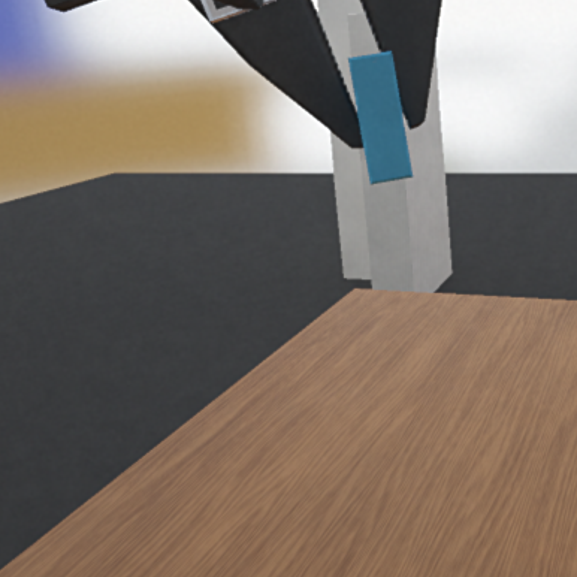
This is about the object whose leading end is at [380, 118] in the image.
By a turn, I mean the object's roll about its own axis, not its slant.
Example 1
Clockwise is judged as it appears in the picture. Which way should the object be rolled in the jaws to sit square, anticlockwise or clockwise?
Anticlockwise
